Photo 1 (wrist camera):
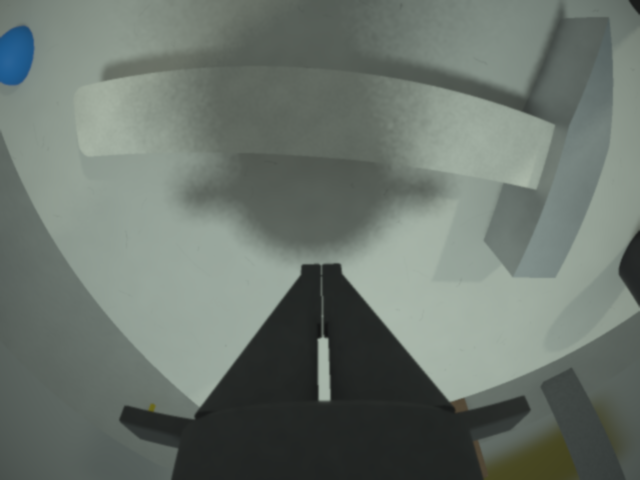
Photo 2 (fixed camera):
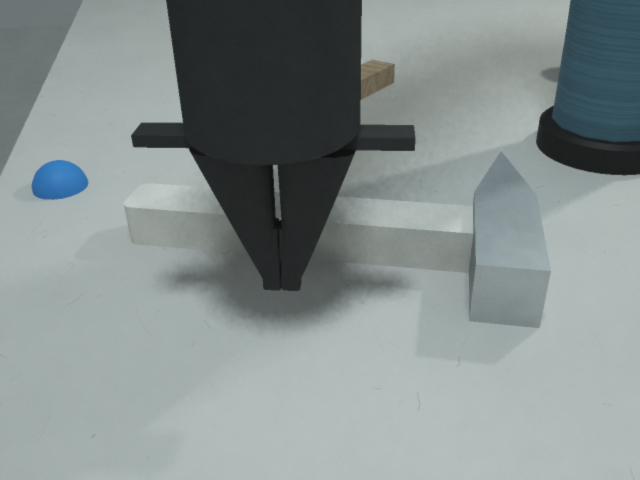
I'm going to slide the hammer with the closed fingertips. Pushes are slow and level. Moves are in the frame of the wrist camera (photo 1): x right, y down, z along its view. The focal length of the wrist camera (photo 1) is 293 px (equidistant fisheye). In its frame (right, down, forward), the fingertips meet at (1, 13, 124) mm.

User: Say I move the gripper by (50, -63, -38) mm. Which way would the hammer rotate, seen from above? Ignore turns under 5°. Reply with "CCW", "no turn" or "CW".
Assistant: CW

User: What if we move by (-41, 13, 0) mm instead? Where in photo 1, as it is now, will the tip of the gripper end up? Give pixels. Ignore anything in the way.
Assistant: (228, 299)

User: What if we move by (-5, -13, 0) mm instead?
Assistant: (309, 240)
